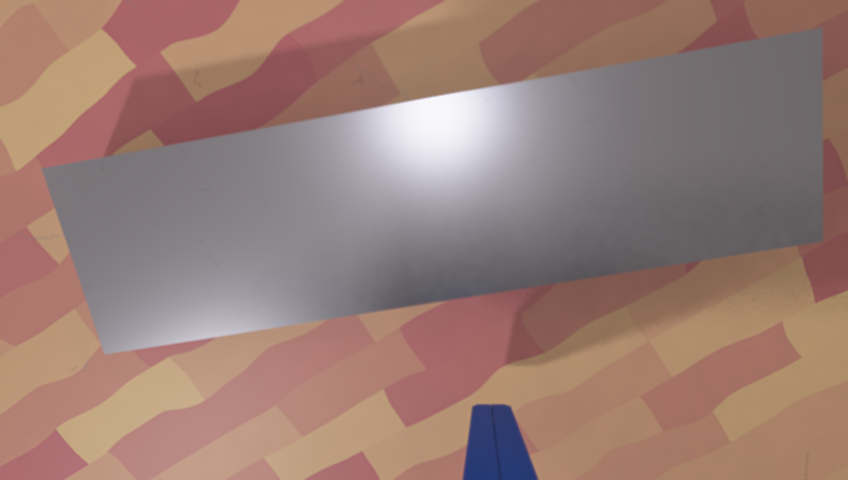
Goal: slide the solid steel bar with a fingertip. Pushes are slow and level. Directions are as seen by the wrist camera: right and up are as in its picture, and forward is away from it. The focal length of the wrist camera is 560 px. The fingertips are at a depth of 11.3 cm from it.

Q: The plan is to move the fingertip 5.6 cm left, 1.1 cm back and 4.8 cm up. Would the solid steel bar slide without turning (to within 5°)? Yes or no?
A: No
